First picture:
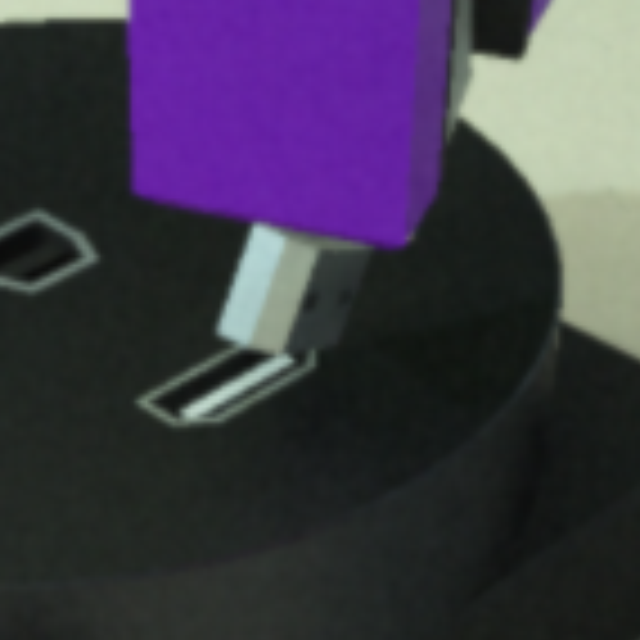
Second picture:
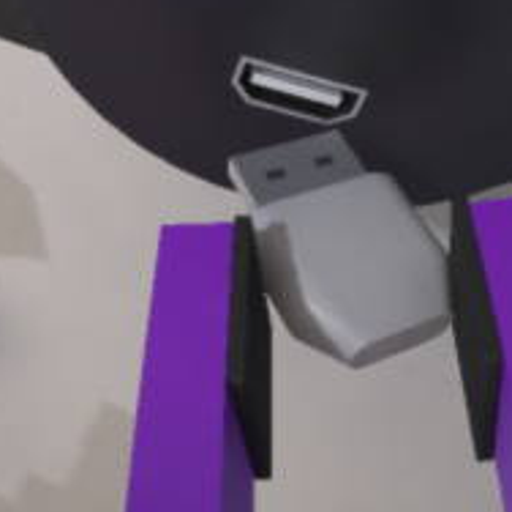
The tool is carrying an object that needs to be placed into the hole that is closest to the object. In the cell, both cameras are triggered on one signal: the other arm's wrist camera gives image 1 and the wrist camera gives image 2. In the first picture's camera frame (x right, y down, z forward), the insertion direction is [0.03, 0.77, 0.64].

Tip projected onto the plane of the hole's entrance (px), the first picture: (282, 404)

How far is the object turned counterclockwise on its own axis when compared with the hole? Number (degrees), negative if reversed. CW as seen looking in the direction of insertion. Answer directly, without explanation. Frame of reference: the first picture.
13.9
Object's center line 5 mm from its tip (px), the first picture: (305, 278)

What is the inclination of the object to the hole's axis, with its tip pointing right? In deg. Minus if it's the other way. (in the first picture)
-18.9
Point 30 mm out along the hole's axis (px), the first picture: (237, 20)
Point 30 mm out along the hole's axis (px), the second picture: (301, 280)
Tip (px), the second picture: (281, 154)
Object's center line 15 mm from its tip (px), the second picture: (341, 248)
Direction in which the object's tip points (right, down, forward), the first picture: [-0.31, 0.89, 0.35]

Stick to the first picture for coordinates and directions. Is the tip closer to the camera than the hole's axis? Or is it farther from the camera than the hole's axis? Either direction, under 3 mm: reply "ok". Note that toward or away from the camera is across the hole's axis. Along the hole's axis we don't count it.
Closer

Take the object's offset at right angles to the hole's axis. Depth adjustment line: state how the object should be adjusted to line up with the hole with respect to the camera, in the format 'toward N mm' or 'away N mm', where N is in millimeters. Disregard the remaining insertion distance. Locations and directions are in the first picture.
away 3.7 mm
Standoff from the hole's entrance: 0.59 cm
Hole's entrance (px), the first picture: (238, 377)

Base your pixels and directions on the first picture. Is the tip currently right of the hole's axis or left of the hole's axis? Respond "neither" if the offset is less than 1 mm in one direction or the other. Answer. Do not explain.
Right

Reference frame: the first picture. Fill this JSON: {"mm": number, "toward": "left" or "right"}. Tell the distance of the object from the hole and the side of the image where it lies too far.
{"mm": 3.5, "toward": "right"}
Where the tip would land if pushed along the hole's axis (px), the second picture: (281, 123)
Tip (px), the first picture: (283, 340)
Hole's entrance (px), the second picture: (296, 94)

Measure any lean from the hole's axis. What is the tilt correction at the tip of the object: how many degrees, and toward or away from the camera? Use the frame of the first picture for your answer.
19.7° away from the camera

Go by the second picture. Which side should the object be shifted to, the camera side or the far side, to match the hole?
The camera side, 4.7 mm.
